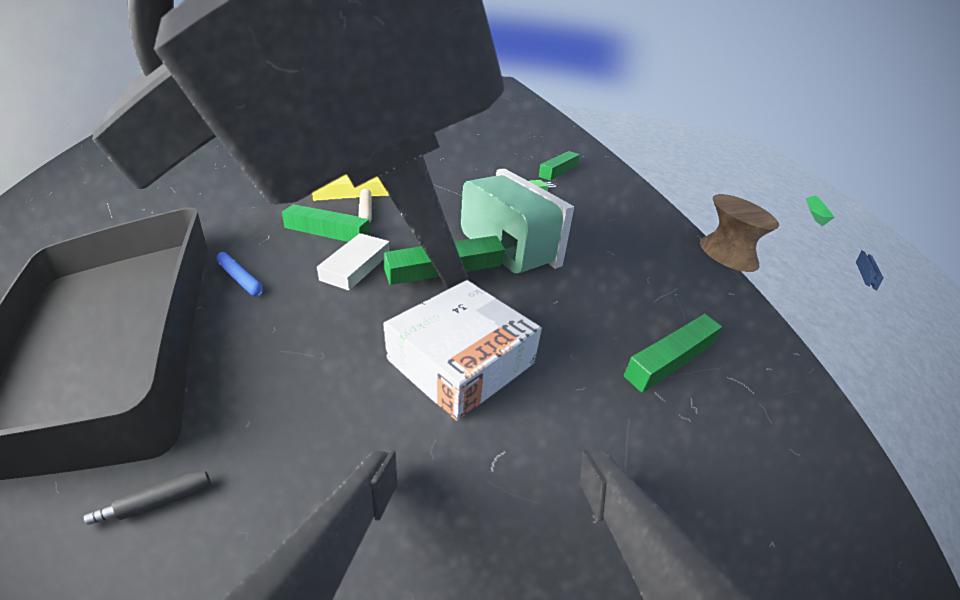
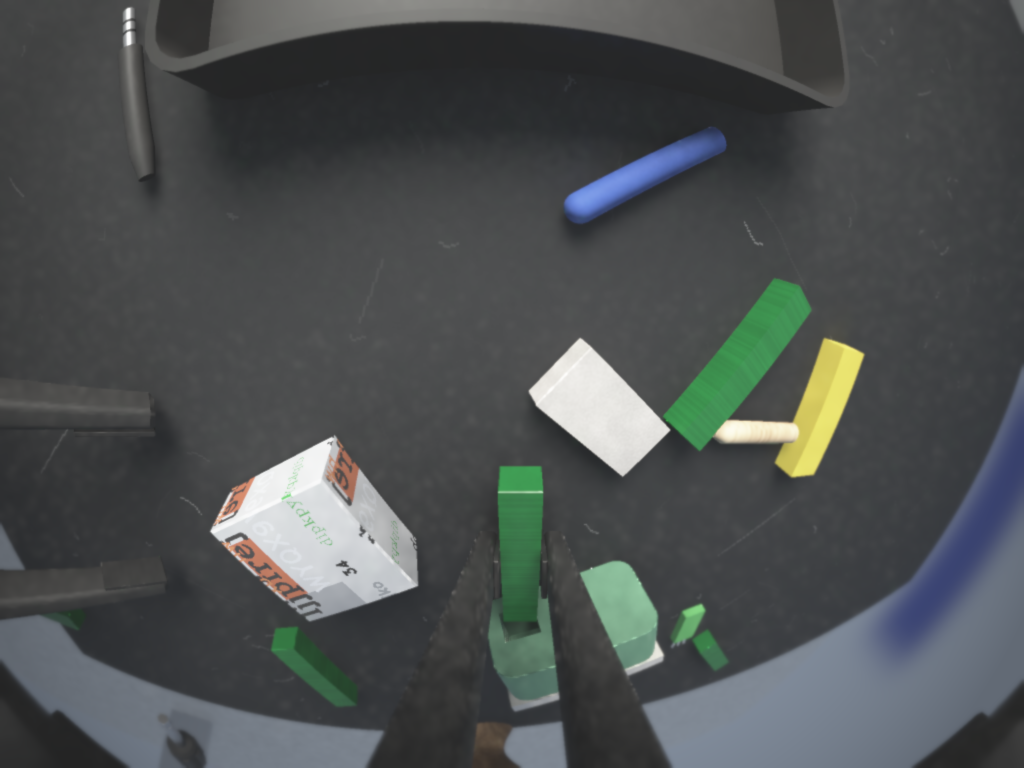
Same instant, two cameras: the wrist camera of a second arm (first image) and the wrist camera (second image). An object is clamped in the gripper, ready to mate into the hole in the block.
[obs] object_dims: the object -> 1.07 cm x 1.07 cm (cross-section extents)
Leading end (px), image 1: [499, 250]
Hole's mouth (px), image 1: [508, 245]
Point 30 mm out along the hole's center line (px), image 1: [456, 260]
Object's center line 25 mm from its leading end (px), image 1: [451, 258]
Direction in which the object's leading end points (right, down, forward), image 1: [0.92, -0.19, 0.35]
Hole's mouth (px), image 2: [519, 622]
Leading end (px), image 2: [520, 608]
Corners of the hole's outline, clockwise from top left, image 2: [498, 613], [532, 603], [541, 632], [505, 642]
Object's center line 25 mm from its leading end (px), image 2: [520, 561]
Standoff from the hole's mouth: 4.2 mm
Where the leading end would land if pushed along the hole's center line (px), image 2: [522, 615]
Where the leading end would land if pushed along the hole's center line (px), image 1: [505, 248]
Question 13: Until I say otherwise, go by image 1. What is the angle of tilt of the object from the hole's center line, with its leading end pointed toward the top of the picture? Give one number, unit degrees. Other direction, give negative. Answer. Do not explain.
-7
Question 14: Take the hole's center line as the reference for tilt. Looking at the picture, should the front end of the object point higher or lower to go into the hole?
higher
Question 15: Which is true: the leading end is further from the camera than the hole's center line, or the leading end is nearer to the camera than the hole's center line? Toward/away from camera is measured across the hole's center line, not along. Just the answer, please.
Further
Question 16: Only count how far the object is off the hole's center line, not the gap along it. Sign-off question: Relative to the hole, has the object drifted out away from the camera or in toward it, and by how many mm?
Out away from the camera, 3.1 mm
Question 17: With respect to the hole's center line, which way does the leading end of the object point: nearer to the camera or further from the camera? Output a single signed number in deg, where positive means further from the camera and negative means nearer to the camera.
-9
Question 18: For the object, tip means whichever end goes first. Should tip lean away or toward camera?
away
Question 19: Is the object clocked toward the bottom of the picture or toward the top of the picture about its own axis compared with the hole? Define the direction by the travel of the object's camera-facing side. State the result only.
Down
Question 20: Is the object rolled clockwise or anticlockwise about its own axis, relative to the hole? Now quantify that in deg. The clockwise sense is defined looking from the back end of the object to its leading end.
13° clockwise
